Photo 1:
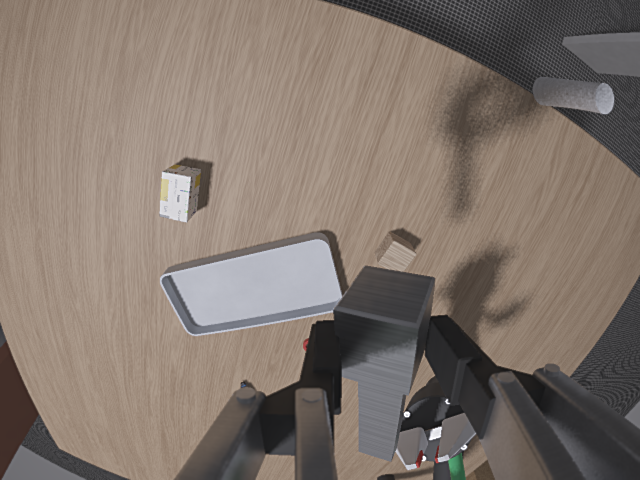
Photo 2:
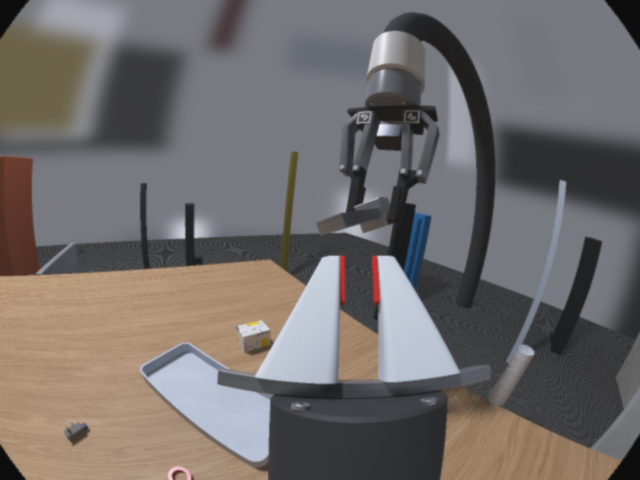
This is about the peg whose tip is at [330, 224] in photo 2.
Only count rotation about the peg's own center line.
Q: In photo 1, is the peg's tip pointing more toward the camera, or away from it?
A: away
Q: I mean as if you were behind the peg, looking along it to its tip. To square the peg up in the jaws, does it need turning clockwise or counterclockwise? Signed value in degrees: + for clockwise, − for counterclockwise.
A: -26.7
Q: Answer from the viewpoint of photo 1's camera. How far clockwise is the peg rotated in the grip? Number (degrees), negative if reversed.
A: +26.7
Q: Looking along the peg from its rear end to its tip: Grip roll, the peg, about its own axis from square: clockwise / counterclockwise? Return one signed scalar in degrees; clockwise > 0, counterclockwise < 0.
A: +26.7
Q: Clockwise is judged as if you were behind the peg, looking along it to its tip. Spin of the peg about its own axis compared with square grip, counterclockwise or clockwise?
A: clockwise
